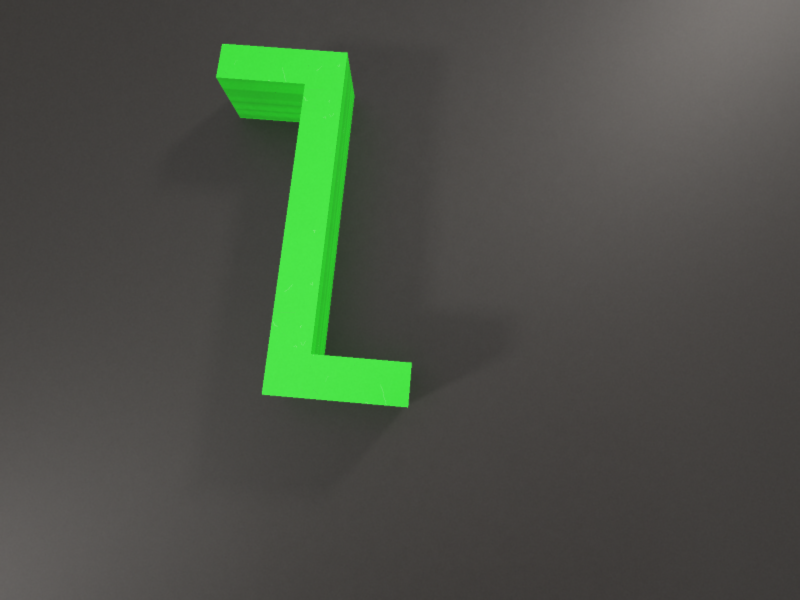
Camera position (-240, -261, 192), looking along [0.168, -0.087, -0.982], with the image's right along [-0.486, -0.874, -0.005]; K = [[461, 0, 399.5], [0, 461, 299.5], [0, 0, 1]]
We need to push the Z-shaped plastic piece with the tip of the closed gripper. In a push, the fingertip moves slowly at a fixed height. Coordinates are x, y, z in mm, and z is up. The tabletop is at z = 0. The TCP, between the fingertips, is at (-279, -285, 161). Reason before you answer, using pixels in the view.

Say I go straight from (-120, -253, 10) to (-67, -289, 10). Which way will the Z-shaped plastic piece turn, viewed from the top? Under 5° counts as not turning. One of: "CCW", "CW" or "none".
Center of mass: (314, 224)
Path: (249, 148) to (269, 19)
Looking along the push, its line passes 33 mm left of the center of mass.
Pushing on the left turns it clockwise.
Answer: CW
